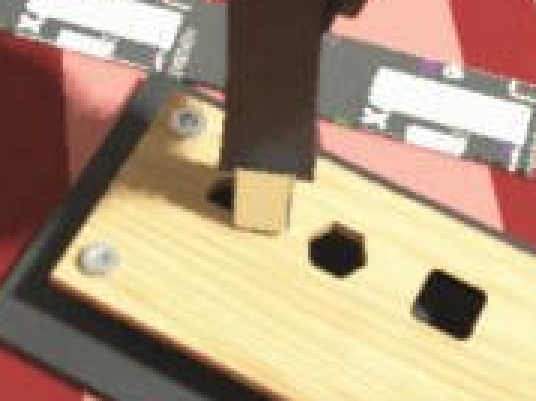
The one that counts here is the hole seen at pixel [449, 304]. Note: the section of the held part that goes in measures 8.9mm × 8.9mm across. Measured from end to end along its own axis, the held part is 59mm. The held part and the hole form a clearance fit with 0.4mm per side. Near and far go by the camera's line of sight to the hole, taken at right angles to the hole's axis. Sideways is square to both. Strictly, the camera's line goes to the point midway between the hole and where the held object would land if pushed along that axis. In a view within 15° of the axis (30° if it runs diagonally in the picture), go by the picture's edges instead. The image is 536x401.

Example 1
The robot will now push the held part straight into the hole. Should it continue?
Not yet. Tilt the held part's top 6° right and 7° toward the camera, pivoting on its leading end. Twist it 18° clockwise, as seen from its top. Shift the held part 30.6 mm right and 5.1 mm toward the camera. Then slide it straight in.
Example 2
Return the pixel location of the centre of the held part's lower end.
[265, 208]
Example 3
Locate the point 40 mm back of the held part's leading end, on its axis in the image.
[276, 20]
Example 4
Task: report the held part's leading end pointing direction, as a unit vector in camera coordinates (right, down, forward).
[0.04, 0.63, 0.77]
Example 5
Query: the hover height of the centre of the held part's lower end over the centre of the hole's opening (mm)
1.0 mm
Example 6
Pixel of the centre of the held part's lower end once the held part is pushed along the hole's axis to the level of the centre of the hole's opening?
[264, 211]
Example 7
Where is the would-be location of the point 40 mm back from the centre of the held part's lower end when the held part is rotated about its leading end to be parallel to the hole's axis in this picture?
[295, 56]
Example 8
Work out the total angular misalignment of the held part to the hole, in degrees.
9°
